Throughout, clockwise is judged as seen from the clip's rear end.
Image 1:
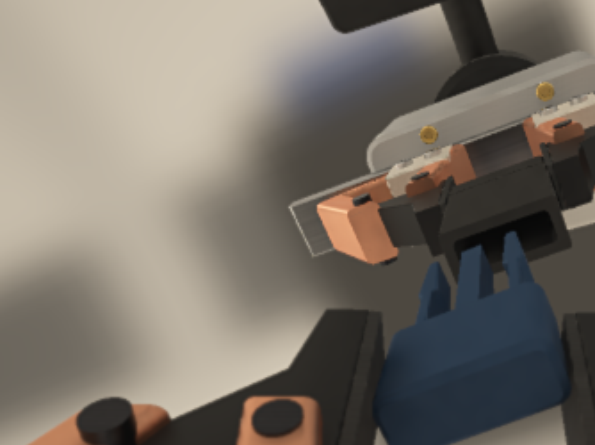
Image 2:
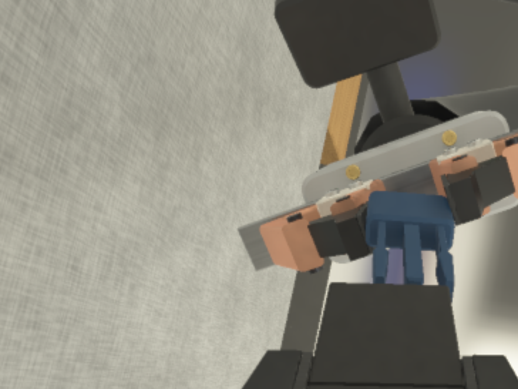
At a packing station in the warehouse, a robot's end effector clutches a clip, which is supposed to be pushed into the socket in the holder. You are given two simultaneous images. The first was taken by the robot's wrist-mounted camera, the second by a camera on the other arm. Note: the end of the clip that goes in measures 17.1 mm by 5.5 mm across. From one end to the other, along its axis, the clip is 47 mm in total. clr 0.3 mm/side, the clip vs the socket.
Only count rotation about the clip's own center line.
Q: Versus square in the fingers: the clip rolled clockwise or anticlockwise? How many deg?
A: Anticlockwise, 24 degrees
